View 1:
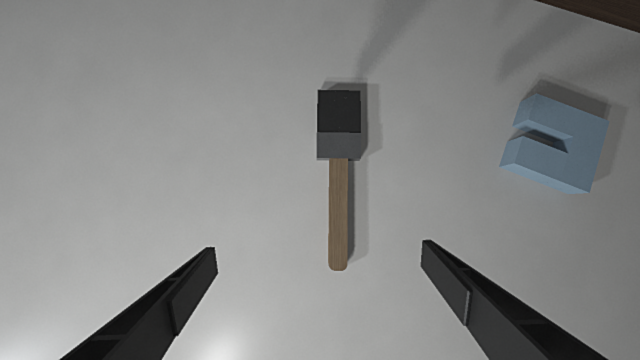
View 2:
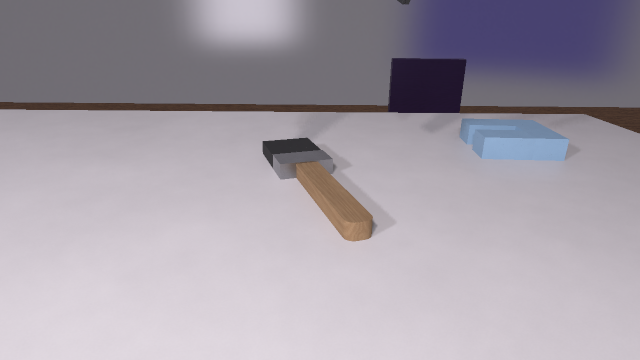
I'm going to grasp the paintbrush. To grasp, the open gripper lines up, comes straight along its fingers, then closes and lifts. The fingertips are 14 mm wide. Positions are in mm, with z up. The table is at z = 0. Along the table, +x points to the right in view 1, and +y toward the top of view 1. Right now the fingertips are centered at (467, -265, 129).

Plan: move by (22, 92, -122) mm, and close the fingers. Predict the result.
It's held firmly, and lifts cleanly.

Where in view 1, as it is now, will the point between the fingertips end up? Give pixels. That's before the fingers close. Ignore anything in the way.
(340, 140)

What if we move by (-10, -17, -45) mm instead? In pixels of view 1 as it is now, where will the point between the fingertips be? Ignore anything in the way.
(303, 269)

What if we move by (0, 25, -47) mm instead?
(319, 205)

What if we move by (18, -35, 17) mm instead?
(364, 353)

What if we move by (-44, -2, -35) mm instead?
(247, 248)

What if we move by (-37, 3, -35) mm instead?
(260, 241)

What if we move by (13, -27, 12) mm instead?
(349, 326)

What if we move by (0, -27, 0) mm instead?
(319, 315)

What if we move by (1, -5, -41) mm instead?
(320, 252)
